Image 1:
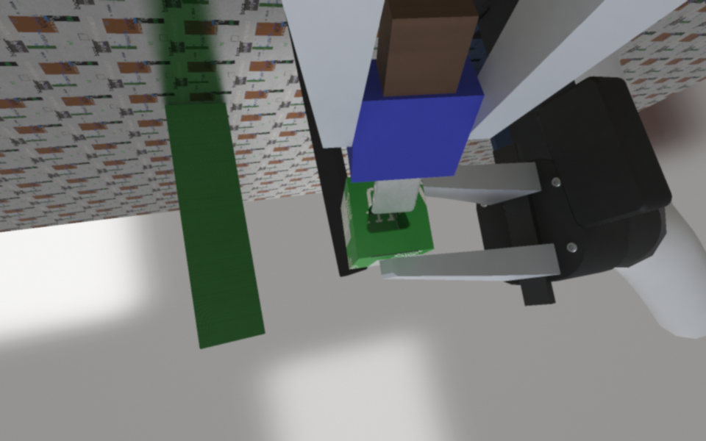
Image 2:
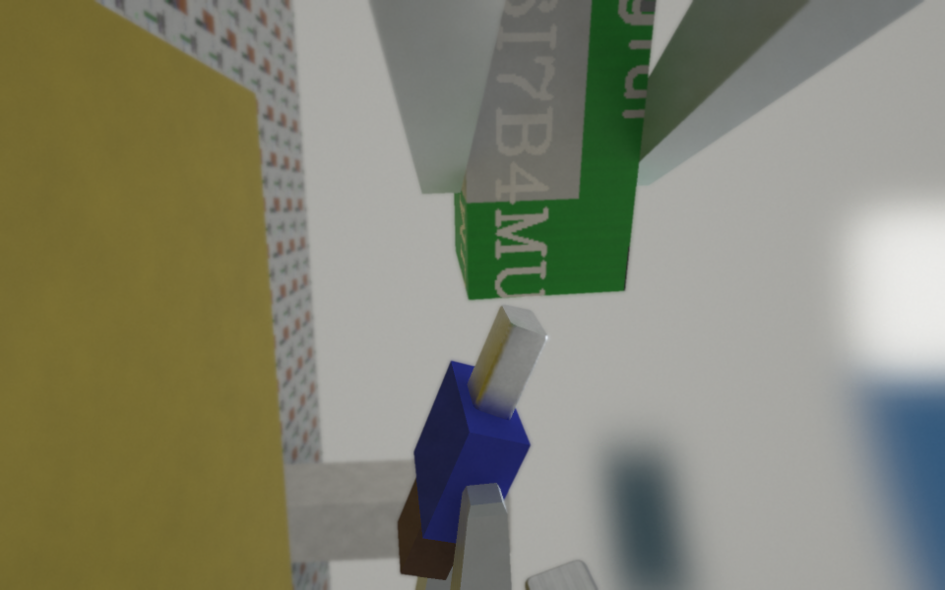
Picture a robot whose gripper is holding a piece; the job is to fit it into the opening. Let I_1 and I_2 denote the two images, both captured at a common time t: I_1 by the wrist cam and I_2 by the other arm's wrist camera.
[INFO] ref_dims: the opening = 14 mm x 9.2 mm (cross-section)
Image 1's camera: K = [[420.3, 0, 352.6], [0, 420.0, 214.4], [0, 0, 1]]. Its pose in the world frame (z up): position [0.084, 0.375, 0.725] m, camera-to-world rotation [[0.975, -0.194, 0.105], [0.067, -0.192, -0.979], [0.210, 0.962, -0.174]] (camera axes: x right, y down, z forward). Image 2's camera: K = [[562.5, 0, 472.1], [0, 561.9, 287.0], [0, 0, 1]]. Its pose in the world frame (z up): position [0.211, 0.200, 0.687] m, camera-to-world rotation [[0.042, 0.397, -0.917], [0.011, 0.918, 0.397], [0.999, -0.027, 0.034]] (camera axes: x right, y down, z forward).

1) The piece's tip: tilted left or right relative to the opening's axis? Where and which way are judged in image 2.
Right
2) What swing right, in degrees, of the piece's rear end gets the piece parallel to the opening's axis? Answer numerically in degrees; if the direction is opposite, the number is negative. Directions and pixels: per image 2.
21
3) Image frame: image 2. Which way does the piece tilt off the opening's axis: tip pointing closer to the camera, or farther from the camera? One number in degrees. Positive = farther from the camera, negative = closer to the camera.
6
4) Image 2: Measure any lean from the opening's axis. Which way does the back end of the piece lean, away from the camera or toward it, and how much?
Toward the camera, 6 degrees.
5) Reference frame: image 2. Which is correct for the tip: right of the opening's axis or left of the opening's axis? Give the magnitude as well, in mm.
Left, 2 mm
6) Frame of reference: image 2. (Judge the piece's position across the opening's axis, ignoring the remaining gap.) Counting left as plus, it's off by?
2 mm
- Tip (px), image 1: [390, 202]
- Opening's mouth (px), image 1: [387, 216]
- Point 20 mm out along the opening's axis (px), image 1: [397, 203]
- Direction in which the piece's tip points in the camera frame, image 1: [-0.03, 0.54, 0.84]
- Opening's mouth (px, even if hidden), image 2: [536, 267]
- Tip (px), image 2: [523, 318]
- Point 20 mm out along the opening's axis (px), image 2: [533, 356]
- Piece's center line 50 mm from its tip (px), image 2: [440, 505]
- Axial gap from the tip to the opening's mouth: 11 mm
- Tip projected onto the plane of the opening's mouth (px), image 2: [524, 267]
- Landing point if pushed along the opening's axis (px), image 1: [385, 209]
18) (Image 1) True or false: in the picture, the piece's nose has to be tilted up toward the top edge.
True
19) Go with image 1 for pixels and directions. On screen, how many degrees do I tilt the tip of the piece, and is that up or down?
22°, up
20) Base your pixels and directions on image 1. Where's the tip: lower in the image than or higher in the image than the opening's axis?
Higher
